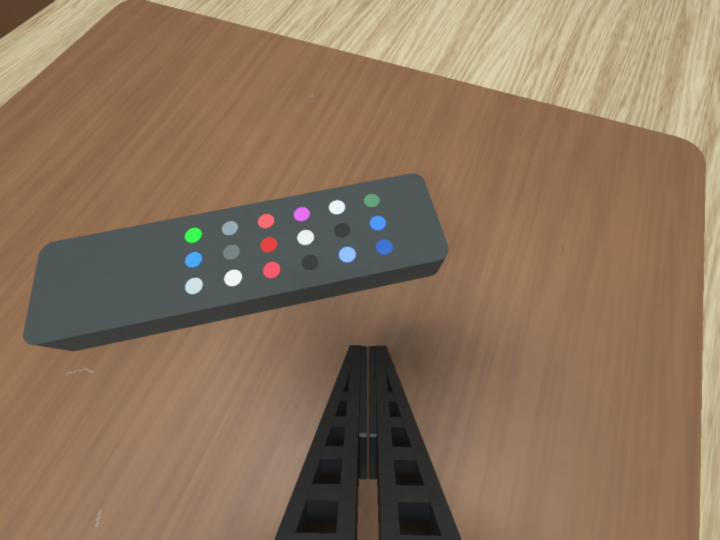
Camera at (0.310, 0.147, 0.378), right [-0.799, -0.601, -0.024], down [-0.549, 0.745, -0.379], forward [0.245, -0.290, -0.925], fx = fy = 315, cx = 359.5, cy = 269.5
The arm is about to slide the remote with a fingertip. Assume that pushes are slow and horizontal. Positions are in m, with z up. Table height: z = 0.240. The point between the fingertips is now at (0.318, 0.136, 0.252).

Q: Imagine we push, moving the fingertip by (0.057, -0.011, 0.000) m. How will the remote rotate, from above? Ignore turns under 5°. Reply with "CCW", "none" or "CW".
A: CCW

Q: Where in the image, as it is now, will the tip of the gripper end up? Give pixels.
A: (278, 261)
